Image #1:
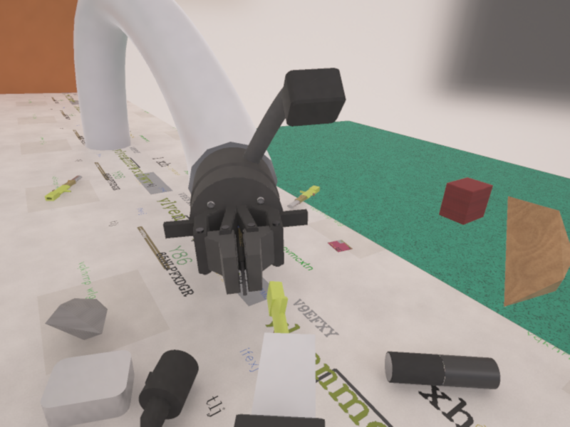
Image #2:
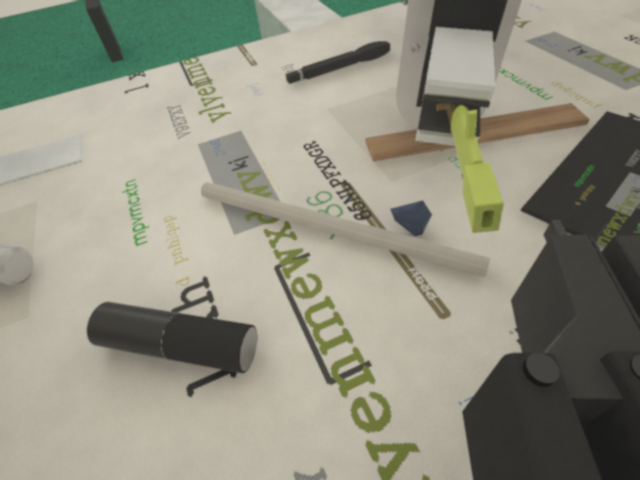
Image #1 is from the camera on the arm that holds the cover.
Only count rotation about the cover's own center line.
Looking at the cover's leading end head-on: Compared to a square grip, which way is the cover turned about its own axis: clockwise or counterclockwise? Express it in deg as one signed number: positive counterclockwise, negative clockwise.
+11.1
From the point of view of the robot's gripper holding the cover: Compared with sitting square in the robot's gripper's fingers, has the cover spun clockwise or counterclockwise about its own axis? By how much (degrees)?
Clockwise, 11.1 degrees
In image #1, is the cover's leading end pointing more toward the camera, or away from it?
Away
